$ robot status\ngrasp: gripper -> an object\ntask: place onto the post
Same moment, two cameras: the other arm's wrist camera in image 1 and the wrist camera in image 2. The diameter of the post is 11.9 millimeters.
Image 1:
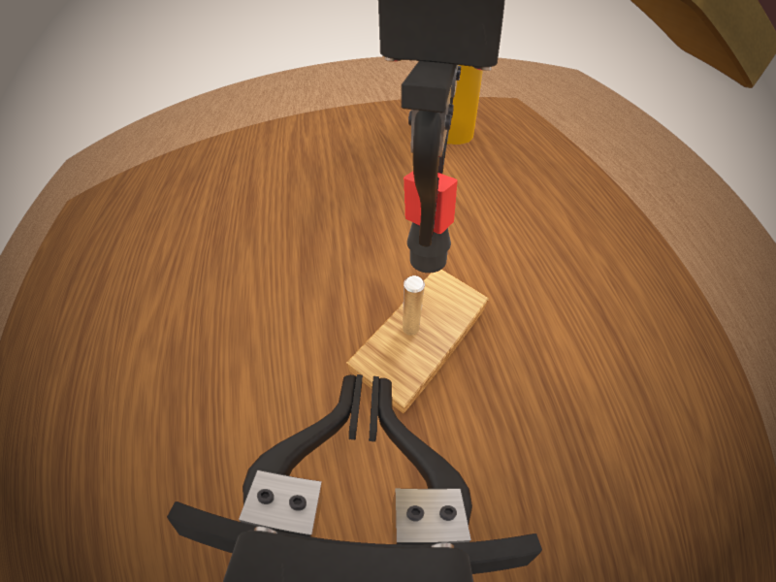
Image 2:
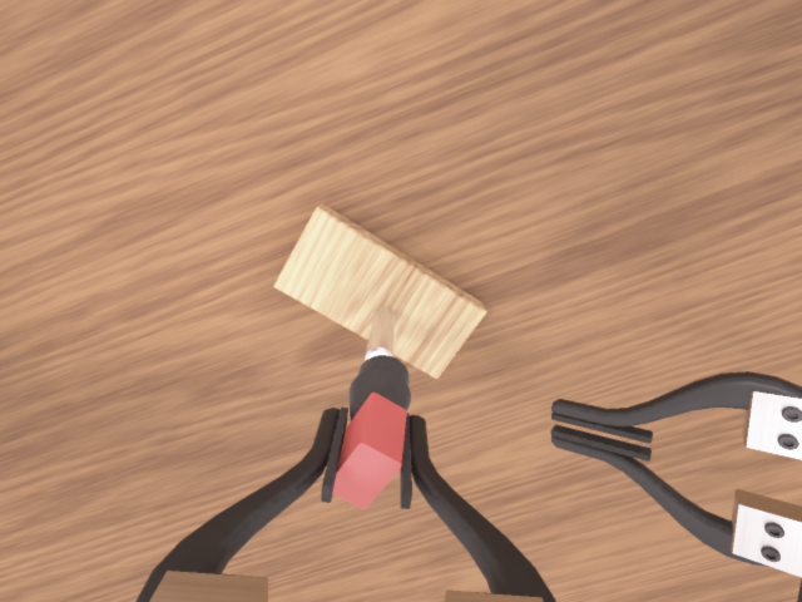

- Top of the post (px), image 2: (379,361)
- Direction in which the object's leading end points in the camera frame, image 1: [0.07, 0.64, 0.77]
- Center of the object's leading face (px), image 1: (428,260)

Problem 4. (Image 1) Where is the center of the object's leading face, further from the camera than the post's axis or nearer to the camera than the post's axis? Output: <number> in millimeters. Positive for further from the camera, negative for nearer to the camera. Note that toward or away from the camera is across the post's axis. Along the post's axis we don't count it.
-3
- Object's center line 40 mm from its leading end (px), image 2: (366,460)
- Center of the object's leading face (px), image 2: (383,376)
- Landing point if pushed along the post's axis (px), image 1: (424,288)

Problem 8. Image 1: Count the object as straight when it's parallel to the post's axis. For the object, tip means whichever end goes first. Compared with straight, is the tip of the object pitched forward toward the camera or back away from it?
The tip is pitched forward toward the camera.

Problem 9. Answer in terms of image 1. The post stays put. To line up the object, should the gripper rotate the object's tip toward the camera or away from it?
Rotate the tip 5° away from the camera.
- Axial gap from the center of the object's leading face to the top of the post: 24 mm
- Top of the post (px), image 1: (414,282)
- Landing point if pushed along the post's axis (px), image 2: (386,348)

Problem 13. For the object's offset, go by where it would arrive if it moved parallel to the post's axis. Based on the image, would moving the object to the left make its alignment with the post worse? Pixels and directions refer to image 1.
No
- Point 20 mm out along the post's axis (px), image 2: (376,386)
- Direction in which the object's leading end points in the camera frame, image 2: [0.08, -0.37, 0.93]
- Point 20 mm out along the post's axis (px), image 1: (416,259)
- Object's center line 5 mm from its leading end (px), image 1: (428,252)
